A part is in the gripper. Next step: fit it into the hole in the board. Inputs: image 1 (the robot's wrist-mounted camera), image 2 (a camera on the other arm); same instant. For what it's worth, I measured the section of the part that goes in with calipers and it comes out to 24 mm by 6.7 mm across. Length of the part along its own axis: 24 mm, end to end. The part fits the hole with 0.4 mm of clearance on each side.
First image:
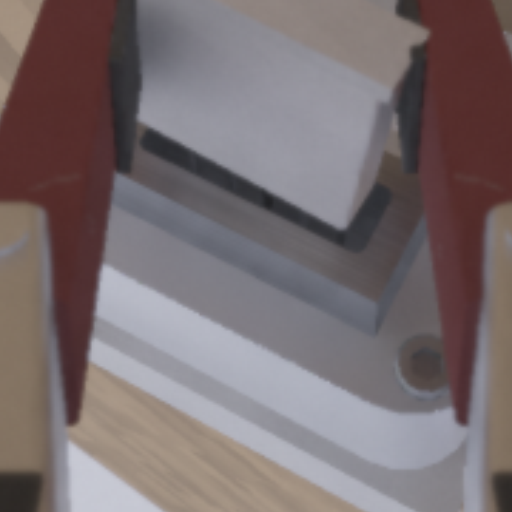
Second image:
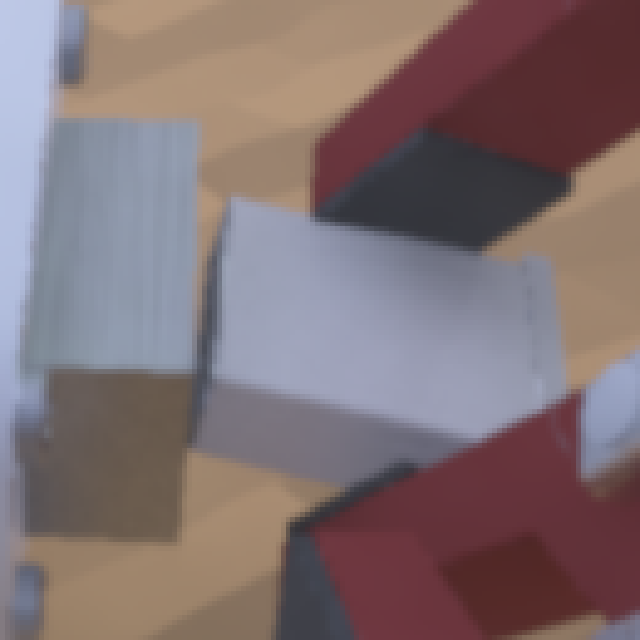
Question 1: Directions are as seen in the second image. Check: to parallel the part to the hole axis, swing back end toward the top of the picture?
Yes

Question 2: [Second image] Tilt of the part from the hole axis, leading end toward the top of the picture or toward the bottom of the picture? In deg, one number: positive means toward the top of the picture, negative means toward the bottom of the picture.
11

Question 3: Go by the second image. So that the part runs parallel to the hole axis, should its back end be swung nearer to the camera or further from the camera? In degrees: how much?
4 degrees nearer

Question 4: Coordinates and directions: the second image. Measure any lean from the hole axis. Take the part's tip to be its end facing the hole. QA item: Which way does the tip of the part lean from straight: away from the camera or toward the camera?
The tip leans 4° toward the camera.

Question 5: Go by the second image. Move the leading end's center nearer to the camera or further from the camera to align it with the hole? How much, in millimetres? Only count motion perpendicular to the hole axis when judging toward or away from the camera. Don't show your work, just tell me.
1.8 mm nearer

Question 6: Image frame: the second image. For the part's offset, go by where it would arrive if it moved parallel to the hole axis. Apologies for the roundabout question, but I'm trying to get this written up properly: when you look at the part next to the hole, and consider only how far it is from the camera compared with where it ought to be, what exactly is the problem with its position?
It's too far from the camera

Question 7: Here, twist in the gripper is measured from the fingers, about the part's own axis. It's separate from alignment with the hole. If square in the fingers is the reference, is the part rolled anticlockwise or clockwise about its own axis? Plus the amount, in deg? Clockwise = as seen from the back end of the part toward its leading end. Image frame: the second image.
30 degrees clockwise

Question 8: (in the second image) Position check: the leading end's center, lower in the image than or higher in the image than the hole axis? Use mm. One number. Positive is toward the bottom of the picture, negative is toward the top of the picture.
-0.4
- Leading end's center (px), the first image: x=251, y=149
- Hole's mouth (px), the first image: x=264, y=168
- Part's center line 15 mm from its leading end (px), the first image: x=266, y=56
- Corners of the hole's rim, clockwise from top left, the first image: x=174, y=85, x=395, y=191, x=360, y=256, x=135, y=146
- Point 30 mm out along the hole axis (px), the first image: x=246, y=14
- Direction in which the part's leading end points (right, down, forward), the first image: [-0.10, 0.63, 0.77]
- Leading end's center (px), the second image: x=208, y=317
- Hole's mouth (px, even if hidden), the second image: x=189, y=322
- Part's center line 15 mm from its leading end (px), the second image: x=418, y=367
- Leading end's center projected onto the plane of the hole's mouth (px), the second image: x=189, y=317
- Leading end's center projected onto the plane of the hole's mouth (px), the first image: x=251, y=154

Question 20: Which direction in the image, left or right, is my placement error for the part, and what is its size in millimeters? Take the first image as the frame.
Left, 1.0 mm
